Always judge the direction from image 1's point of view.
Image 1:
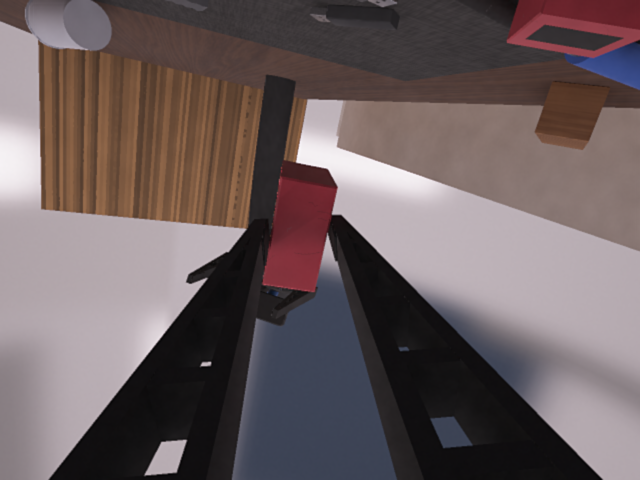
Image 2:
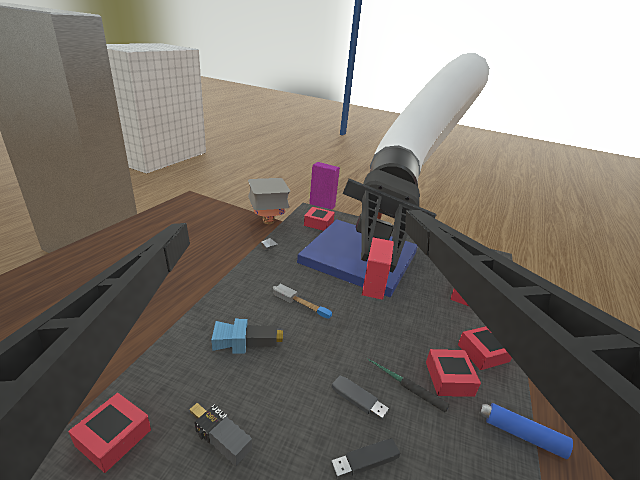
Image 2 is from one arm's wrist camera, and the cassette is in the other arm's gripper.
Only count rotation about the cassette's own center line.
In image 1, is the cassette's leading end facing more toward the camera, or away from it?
Away
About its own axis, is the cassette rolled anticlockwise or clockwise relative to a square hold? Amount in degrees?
14 degrees clockwise
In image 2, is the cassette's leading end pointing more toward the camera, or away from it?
Toward
